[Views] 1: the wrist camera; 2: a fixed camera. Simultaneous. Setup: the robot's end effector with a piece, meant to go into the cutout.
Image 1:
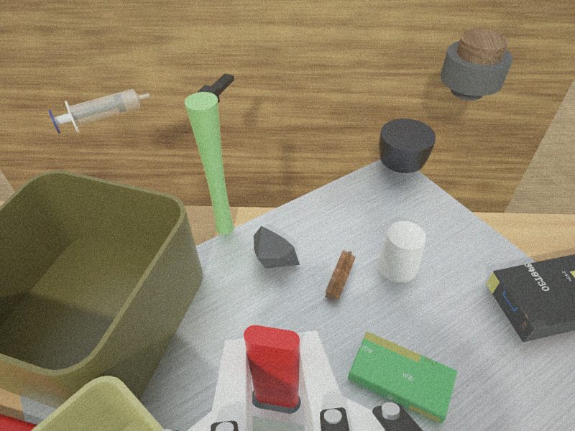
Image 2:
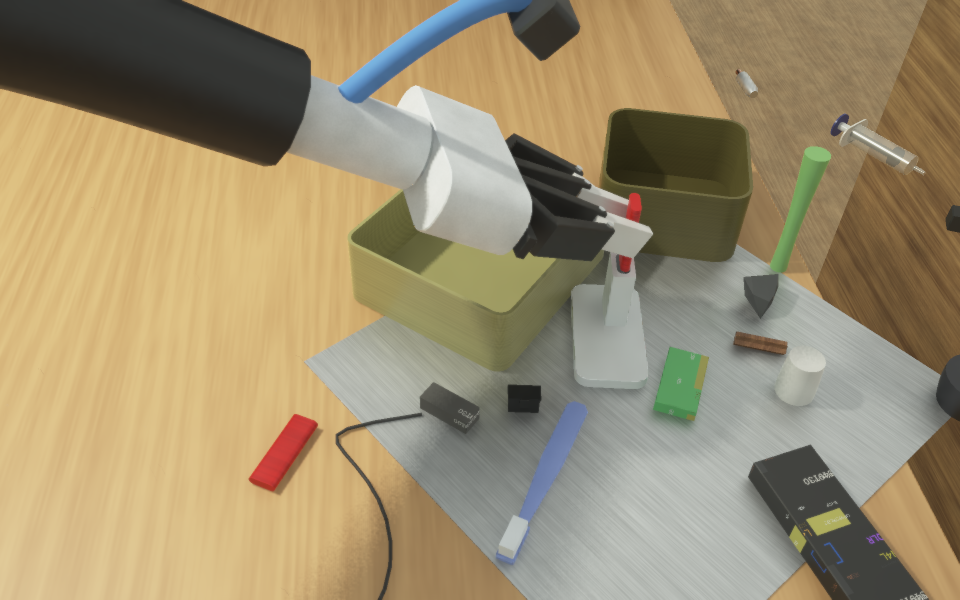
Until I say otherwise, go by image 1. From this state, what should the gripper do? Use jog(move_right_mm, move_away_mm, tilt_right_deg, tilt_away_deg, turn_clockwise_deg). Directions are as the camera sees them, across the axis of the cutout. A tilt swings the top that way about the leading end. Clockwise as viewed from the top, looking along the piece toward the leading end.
jog(-0.5, -0.5, 0, 0, 0)
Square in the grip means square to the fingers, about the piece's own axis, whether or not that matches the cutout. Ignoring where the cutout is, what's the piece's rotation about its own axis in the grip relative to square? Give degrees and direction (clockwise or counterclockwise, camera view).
16° clockwise
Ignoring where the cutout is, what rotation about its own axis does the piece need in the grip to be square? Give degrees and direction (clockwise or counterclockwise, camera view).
16° counterclockwise
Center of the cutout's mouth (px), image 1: (275, 399)
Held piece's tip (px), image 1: (276, 396)
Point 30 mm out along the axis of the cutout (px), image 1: (272, 369)
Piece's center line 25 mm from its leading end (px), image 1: (274, 372)
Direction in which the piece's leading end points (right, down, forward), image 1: [0.01, 0.67, 0.74]
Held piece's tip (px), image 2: (624, 262)
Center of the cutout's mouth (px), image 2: (623, 263)
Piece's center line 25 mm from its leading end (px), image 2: (629, 234)
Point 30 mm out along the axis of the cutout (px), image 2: (629, 229)
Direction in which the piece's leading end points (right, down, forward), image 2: [-0.02, 0.71, 0.70]
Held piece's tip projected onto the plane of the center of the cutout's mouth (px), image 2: (624, 263)
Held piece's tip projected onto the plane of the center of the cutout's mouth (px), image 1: (276, 397)
